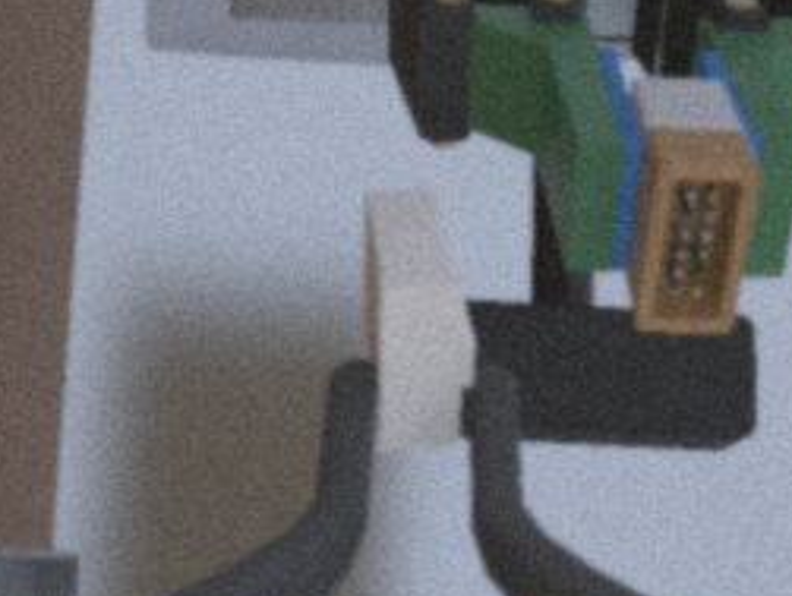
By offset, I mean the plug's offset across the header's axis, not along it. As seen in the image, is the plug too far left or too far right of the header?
Too far left
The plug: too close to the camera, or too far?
Too close
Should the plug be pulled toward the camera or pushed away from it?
pushed
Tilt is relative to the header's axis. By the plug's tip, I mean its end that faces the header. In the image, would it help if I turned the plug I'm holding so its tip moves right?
Yes
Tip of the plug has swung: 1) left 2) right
1
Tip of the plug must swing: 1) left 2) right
2
